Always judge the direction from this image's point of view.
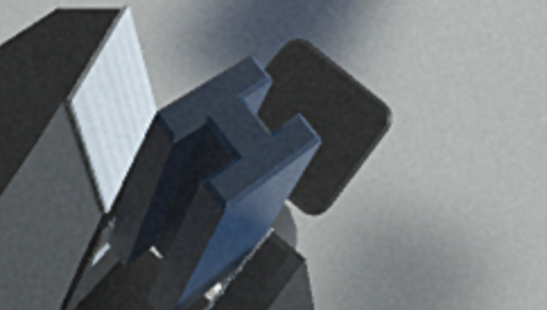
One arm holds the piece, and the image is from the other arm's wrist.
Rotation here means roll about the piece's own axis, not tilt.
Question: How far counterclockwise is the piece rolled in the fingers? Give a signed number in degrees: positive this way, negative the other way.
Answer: -13.2
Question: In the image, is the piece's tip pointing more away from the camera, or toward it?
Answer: Toward
